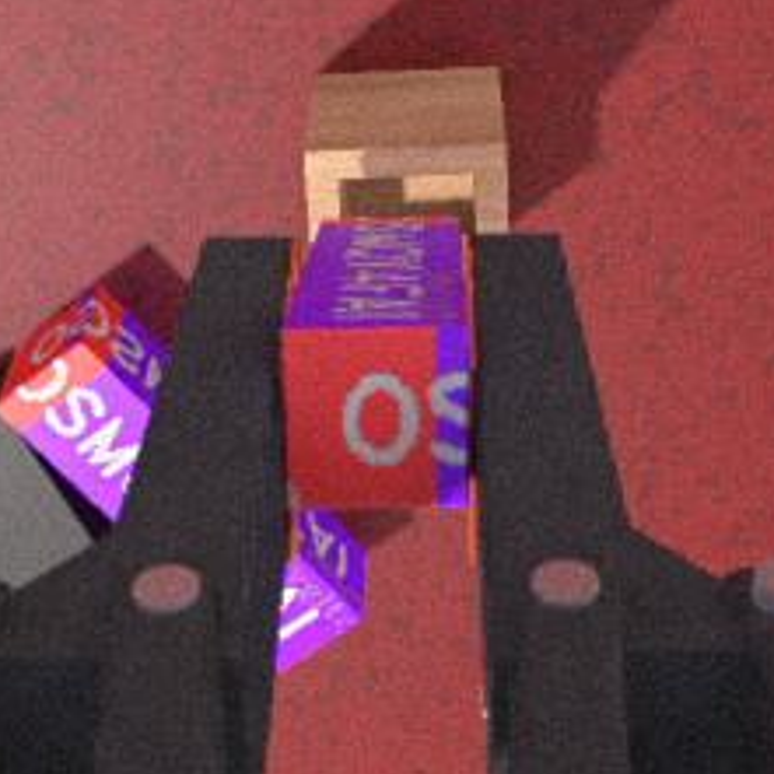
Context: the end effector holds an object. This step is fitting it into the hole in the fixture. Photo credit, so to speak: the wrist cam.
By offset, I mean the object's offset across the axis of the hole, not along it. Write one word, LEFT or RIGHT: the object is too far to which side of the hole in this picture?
LEFT
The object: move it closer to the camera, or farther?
Closer
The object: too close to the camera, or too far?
Too far
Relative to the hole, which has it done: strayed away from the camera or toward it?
away
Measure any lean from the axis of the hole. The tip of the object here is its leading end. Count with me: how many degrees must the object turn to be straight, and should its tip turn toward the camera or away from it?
17 degrees, toward the camera.
